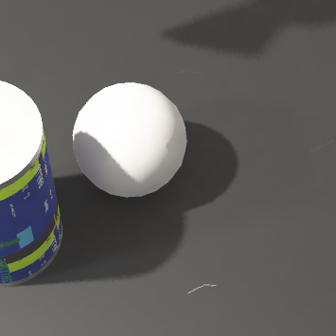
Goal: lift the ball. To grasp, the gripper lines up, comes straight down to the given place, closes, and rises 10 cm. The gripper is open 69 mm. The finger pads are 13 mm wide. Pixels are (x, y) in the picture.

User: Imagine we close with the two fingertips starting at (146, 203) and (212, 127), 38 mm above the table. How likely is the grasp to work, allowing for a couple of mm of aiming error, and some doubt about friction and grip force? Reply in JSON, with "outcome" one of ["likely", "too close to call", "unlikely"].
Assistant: {"outcome": "unlikely"}
